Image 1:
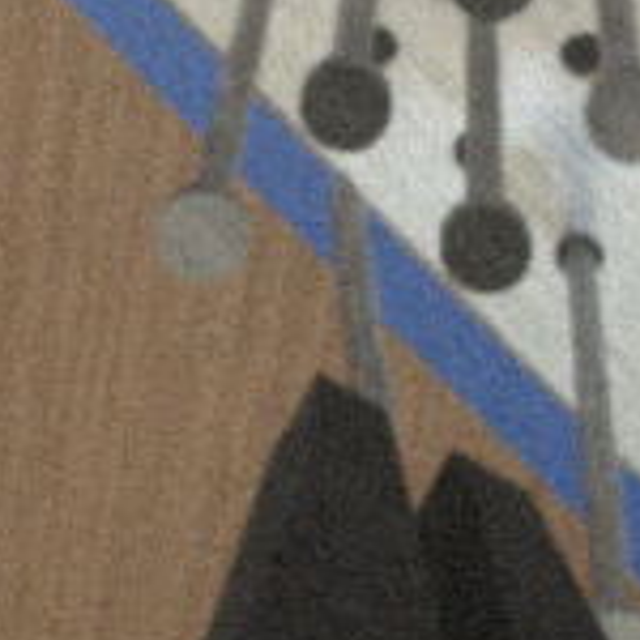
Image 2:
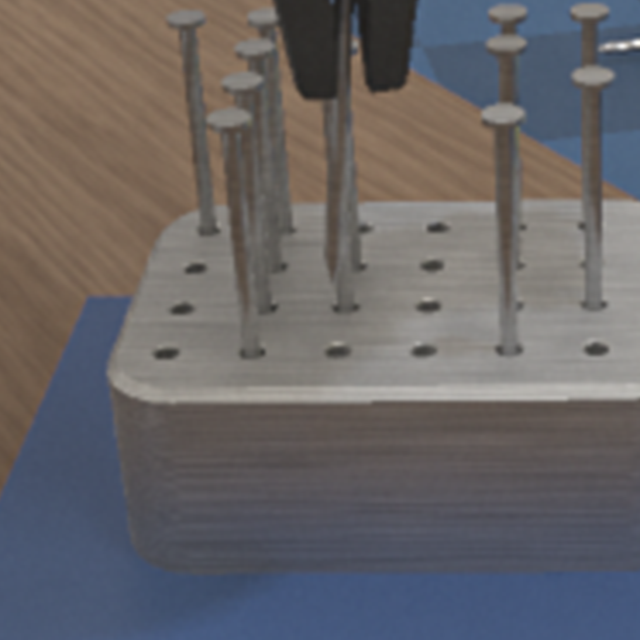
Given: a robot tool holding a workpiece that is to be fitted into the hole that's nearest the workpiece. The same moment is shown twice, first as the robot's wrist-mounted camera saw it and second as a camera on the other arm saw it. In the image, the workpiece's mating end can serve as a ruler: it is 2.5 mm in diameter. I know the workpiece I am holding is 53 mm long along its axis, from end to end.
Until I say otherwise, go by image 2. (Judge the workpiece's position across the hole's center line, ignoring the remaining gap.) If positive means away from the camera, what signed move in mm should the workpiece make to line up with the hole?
+3 mm
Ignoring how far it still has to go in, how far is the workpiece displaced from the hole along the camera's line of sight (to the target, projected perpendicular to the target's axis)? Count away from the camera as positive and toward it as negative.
-3 mm
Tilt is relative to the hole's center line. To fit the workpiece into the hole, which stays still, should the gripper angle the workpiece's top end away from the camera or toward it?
Angle the top end 6 degrees toward the camera.
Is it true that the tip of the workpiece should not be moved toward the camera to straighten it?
Yes
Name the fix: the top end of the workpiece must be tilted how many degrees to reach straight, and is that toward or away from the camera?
6 degrees toward the camera
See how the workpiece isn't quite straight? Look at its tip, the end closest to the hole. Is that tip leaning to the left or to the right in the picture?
Left
